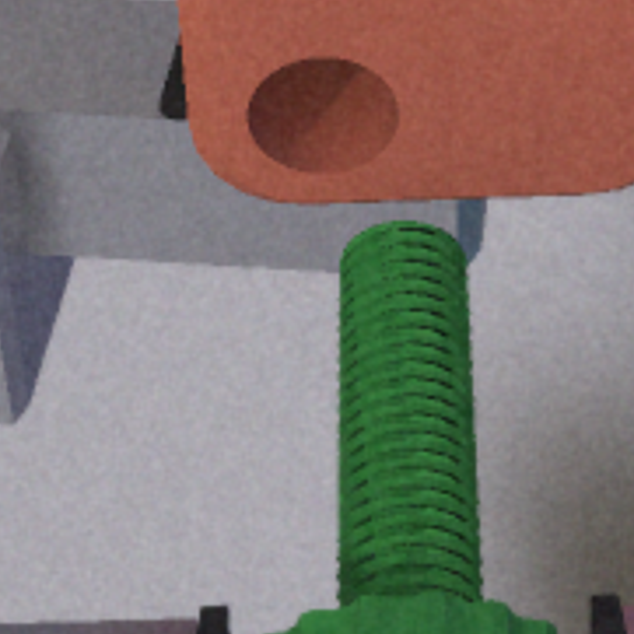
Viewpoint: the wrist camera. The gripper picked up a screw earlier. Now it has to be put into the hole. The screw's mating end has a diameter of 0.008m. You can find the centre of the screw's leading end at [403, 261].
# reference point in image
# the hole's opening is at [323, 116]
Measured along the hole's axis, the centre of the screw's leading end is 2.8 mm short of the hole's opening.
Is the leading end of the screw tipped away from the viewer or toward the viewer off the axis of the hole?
Toward
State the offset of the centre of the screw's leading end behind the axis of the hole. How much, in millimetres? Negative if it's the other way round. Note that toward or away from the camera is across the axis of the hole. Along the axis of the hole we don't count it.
+9.3
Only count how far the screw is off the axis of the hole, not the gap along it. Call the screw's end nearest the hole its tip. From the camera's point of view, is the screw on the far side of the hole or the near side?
The far side
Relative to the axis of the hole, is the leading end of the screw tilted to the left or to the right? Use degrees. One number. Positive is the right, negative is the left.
+1
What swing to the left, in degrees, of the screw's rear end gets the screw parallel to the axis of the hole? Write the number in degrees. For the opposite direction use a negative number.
-1
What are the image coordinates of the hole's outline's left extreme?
[247, 119]
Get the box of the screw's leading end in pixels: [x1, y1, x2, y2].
[340, 218, 465, 302]
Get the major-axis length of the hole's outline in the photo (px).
151
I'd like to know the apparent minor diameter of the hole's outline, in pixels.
116
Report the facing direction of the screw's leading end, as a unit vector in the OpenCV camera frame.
[-0.04, -0.70, 0.72]
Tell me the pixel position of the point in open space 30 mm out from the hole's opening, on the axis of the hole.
[327, 496]
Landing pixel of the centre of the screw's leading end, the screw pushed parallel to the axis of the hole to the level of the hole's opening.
[401, 229]
